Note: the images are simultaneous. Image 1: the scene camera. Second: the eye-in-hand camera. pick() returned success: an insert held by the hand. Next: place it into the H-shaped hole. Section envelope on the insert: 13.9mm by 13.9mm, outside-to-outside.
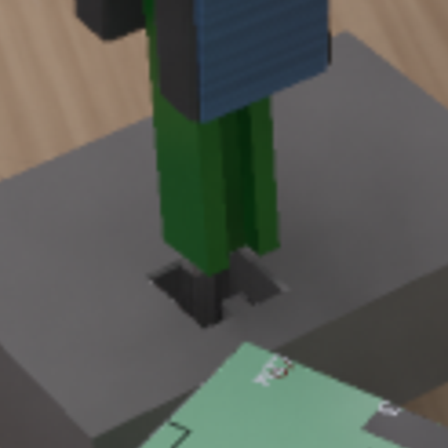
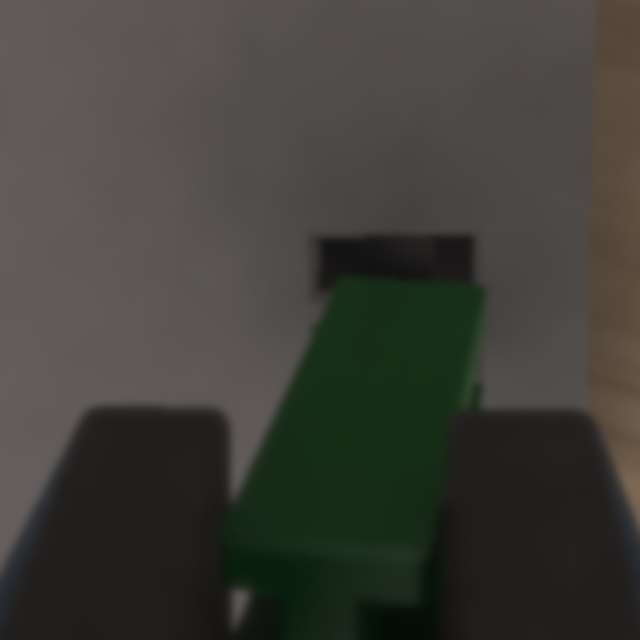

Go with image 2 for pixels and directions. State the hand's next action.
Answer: Tilt the insert's tail end 8° right and 4° away from the camera, pivoting on its tip. Move the insert 1.5 mm left. Then push it straight in.
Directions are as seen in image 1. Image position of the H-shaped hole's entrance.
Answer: x=217, y=282
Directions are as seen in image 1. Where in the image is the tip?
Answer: x=221, y=247
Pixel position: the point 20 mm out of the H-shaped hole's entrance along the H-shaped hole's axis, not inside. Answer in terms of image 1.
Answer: x=212, y=188
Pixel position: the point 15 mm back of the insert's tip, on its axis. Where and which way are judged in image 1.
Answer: x=215, y=168
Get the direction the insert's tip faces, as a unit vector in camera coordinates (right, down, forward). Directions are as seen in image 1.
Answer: [0.04, 0.88, 0.48]
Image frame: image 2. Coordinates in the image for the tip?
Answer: x=412, y=348
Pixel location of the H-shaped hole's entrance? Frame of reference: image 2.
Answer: x=396, y=311
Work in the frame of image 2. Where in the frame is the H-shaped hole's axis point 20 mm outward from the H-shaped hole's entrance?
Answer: x=397, y=411
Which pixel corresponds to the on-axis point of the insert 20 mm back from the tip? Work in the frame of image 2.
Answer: x=382, y=445
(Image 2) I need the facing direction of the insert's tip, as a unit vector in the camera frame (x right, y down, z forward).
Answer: [0.13, -0.18, 0.97]
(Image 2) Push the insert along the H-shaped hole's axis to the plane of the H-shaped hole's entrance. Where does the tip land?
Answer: x=410, y=309
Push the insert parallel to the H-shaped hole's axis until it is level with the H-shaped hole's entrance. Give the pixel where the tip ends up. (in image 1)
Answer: x=223, y=286
